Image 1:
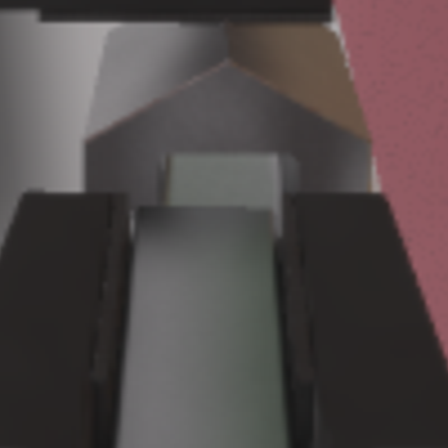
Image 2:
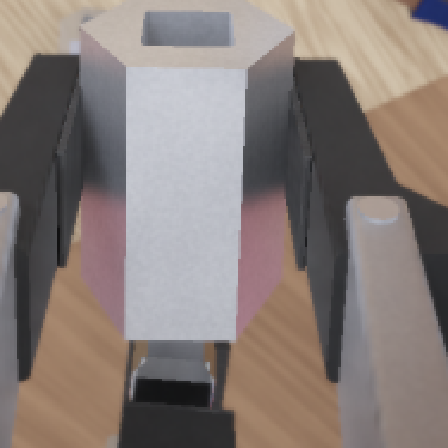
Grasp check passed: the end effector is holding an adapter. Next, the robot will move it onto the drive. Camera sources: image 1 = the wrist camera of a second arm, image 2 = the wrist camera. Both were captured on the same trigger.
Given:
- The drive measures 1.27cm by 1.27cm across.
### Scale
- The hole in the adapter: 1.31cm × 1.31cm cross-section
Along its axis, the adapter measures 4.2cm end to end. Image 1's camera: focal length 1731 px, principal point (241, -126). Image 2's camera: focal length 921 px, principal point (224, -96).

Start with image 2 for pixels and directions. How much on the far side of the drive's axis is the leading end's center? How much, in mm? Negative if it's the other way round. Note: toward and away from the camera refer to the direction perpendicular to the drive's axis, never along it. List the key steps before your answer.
Image 2: leading end at (181, 280), drive at (176, 338)
Image 1: leading end at (227, 221), drive at (203, 263)
Let g be the gap along the axis, d the offset away from image 2's camera, and s the offset to the right in image 2
s ≈ -0.3 mm
In image 2 it looks 8.3 mm out along the axis: 0.77 g + 0.64 d = 8.3
In image 1 it looks 2.1 mm across the axis (right is positive): 1.0 d - 0.07 s = 2.1
Solving: g = 9.1 mm, d = 2.1 mm
Answer: 2.1
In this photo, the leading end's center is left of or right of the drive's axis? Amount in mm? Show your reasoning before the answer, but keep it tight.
Leading end at (181, 280), drive at (176, 338)
Gap along the axis ≈ 9.0 mm
Pushed straight on, it lands at (175, 328)
Its miss has a component of 1.9 px left
Scale that way ≈ 6.36 px/mm
Offset = 1.9 / 6.36 = 0.3 mm
Answer: Left, 0.3 mm
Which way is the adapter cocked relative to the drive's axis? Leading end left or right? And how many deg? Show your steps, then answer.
Leading end at (181, 280)
30 mm back along its center line: (186, 103)
If it were straight, that would be at (204, 104)
The difference has a component of 18.0 px left
At about 6.77 px/mm, that's 18.0 / 6.77 = 2.7 mm
Its back end leans asin(2.7 / 30) = 5° that way, so its leading end points right
Answer: Right, 5°
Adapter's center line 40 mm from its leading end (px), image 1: (222, 102)
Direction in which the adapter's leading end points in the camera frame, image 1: [0.02, 0.15, -0.99]
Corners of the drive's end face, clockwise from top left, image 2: (144, 312), (209, 318), (210, 366), (140, 360)
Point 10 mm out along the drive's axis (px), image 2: (183, 283)
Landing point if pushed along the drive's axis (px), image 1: (228, 265)
